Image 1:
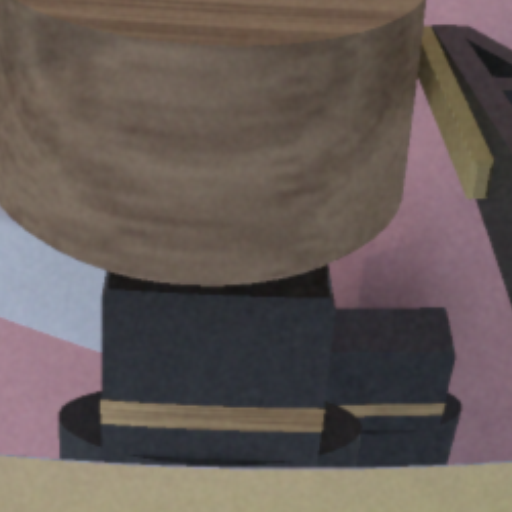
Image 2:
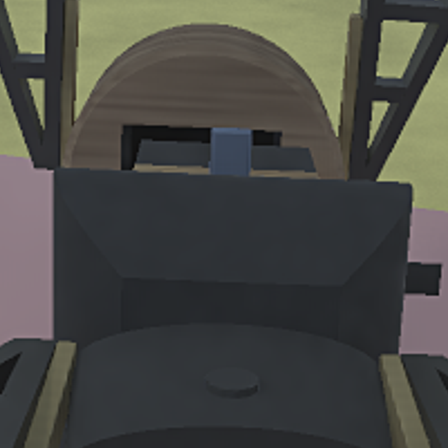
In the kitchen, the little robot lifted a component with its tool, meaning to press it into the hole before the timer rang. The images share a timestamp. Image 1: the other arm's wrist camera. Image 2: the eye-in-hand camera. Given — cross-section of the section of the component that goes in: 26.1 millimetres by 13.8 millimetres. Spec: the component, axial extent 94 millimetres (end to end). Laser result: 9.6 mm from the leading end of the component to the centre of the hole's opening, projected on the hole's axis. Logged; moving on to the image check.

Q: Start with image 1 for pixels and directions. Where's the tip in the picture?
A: (219, 264)

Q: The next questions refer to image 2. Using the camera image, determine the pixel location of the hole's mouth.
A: (200, 168)

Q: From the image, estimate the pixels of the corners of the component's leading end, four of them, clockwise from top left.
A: (146, 140), (304, 147), (299, 227), (143, 220)

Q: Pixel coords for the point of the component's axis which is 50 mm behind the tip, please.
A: (225, 297)

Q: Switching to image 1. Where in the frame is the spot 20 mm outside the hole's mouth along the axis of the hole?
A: (182, 331)

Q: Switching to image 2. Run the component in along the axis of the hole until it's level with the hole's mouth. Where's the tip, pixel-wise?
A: (223, 168)

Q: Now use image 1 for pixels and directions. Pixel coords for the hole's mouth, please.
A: (189, 191)

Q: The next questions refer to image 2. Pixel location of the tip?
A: (223, 184)

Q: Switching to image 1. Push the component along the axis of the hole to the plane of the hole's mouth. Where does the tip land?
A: (223, 193)

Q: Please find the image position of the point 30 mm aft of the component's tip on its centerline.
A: (208, 450)
